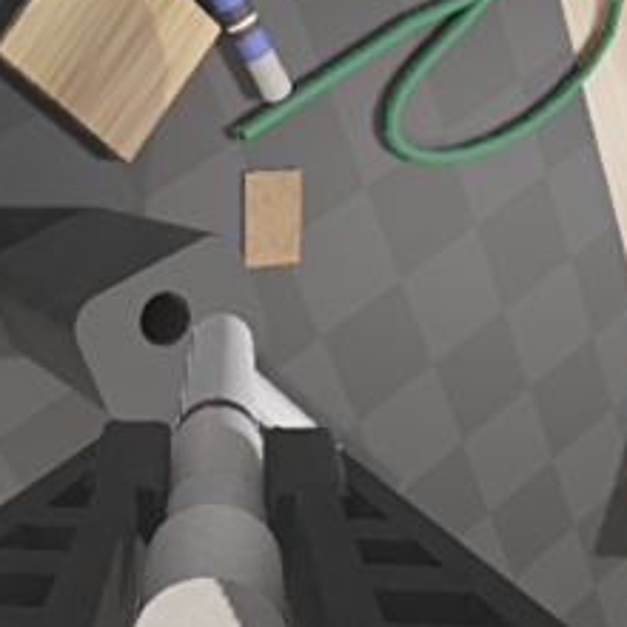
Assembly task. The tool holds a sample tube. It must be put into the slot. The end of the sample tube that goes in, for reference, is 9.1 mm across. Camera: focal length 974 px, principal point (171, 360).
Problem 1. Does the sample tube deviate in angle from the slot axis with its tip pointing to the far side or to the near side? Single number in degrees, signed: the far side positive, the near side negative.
27
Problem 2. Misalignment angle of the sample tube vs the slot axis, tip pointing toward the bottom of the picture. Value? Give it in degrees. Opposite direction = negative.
-14
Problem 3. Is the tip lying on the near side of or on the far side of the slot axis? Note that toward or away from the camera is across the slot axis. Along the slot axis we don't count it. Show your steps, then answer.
Tip at (221, 341), slot at (165, 319)
Gap along the axis ≈ 34.6 mm
Pushed straight in, it lands at (126, 301)
Its miss has a component of 42.5 px to the near side
Scale that way ≈ 4.86 px/mm
Offset = 42.5 / 4.86 = 8.7 mm
=> Near side
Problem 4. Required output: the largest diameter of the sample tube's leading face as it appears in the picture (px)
55 px
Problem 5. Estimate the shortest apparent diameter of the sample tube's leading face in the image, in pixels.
53 px
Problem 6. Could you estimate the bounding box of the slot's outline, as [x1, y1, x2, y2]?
[139, 291, 190, 346]
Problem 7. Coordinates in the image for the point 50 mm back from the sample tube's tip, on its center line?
(216, 473)
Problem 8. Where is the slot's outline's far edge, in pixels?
(187, 328)
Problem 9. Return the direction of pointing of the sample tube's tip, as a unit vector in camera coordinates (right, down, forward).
[0.06, -0.28, 0.96]
